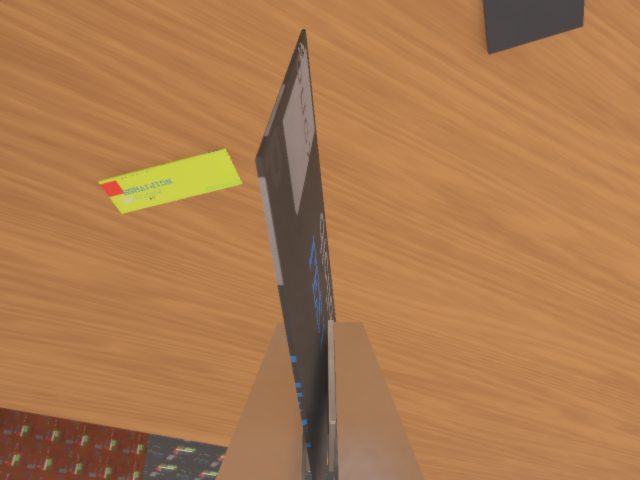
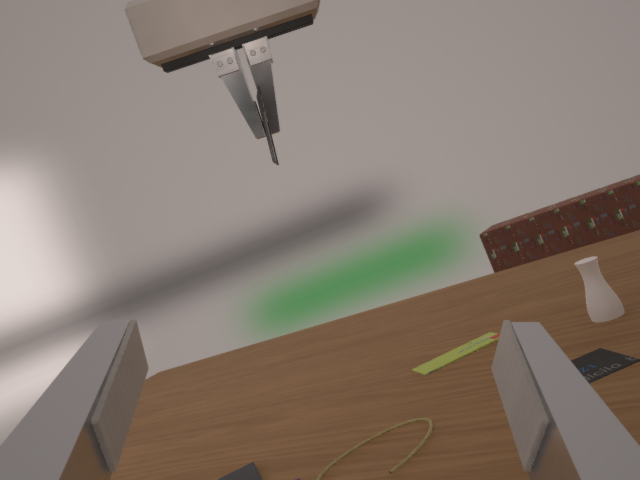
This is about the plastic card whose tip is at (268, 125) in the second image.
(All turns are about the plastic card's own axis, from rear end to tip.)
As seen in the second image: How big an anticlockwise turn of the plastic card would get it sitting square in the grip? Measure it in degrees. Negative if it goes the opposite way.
5
